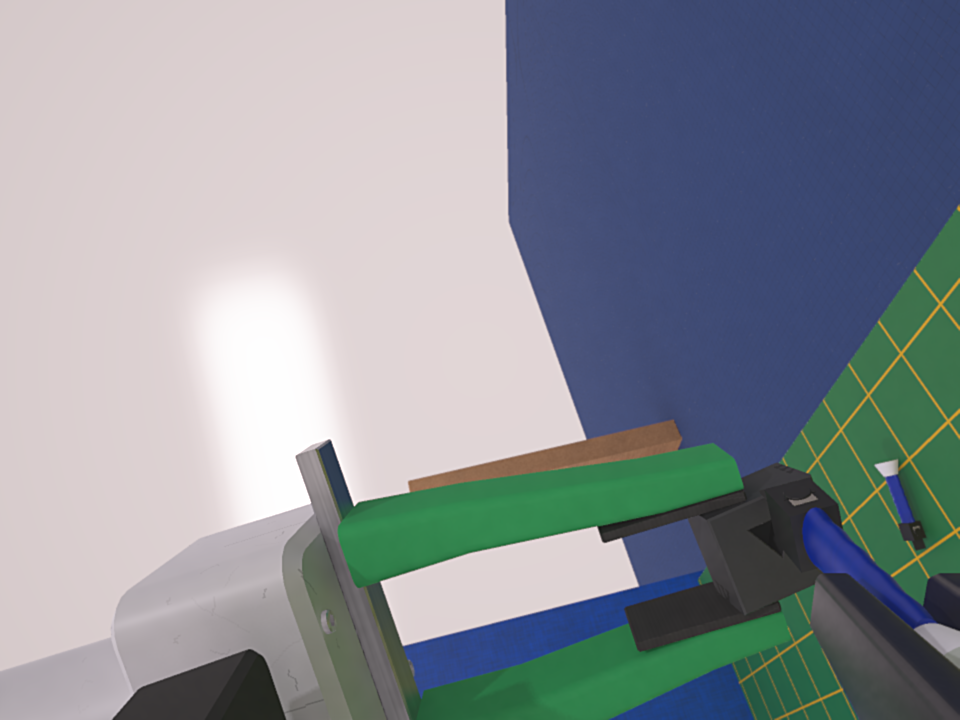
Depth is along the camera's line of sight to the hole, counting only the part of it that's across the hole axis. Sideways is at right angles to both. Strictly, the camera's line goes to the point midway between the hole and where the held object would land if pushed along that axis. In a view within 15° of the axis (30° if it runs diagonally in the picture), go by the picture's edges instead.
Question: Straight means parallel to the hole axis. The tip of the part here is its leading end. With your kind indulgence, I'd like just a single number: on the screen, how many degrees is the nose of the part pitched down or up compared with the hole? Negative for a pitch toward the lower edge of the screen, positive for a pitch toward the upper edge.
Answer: +13°

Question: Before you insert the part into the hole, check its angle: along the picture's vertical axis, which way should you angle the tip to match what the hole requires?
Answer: Down

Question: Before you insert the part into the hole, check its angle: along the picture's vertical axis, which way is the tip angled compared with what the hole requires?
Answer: Up

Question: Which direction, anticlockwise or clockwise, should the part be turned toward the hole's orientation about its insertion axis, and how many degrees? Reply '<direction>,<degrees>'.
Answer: anticlockwise,5

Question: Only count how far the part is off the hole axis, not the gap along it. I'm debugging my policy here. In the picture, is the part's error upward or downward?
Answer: Upward

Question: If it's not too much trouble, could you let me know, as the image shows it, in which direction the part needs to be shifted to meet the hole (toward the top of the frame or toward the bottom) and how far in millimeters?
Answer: Toward the bottom of the frame, 7.9 mm

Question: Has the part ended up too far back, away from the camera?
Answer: No
